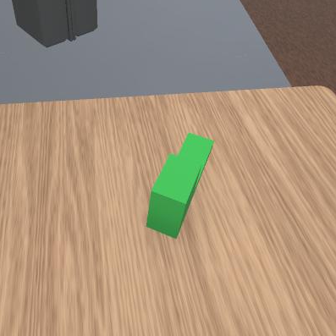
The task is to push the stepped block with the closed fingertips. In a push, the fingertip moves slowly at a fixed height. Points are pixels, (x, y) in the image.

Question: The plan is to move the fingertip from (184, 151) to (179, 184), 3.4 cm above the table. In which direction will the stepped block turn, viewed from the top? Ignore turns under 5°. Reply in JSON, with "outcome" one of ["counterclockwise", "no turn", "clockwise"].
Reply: {"outcome": "no turn"}
